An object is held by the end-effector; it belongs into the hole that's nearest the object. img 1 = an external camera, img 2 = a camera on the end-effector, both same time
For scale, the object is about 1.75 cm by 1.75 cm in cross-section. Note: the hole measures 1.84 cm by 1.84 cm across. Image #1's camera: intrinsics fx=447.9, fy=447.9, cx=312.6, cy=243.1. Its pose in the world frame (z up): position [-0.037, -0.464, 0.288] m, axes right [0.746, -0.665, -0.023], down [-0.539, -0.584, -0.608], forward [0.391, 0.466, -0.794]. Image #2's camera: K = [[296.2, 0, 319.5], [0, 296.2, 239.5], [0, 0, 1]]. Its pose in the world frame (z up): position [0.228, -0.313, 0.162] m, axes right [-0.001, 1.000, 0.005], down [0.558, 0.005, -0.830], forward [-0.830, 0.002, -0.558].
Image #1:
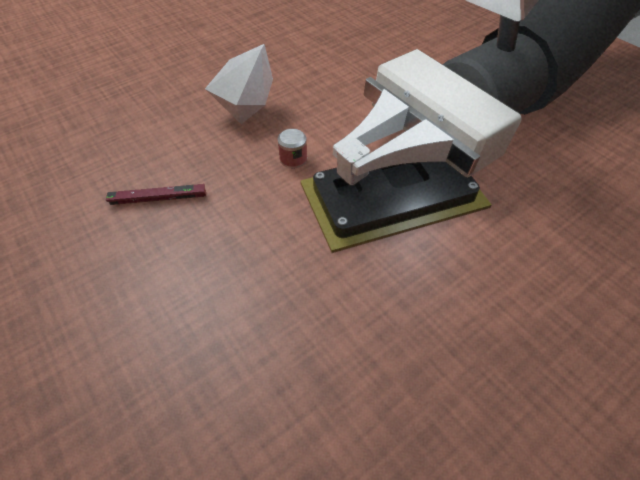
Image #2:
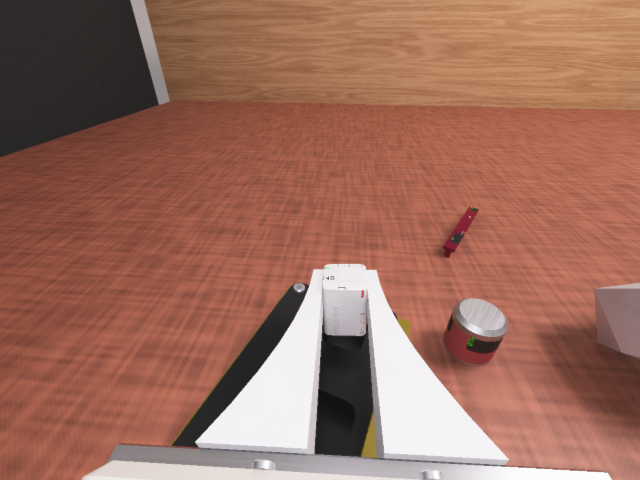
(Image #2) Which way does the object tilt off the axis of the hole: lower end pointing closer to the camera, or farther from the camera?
Closer
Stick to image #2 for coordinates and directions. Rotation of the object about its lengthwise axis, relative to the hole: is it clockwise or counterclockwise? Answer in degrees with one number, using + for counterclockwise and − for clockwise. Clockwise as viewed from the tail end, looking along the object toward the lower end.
19
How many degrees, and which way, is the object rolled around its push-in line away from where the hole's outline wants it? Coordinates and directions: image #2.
19° counterclockwise.
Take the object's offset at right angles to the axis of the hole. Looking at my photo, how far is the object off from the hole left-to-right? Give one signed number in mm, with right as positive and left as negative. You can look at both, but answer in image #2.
-1 mm
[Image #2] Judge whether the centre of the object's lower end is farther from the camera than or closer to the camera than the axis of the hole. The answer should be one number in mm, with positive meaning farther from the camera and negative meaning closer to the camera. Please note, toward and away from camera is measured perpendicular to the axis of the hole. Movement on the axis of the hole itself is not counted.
-3
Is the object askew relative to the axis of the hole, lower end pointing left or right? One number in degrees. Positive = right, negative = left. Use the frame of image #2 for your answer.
3
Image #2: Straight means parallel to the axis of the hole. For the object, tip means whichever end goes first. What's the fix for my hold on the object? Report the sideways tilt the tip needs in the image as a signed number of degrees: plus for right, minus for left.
-3°
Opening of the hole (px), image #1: (347, 185)
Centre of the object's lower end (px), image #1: (352, 173)
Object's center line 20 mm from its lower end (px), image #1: (353, 154)
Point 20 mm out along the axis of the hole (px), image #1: (348, 165)
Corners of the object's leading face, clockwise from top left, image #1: (335, 172), (353, 160), (369, 173), (351, 186)
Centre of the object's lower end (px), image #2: (344, 320)
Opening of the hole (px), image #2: (345, 331)
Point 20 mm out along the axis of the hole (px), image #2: (348, 300)
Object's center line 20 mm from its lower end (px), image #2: (344, 283)
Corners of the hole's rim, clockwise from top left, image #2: (334, 311), (370, 323), (358, 354), (320, 339)
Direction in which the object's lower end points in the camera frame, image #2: [0.04, 0.88, 0.47]
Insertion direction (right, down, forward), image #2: [-0.01, 0.83, 0.56]
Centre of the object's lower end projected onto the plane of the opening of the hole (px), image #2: (343, 337)
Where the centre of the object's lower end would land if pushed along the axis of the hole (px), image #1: (352, 183)
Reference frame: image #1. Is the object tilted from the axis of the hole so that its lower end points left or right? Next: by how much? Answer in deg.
Right, 2 degrees
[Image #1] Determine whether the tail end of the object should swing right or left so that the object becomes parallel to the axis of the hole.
Right
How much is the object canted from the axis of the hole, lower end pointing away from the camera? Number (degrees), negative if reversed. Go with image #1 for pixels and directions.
6
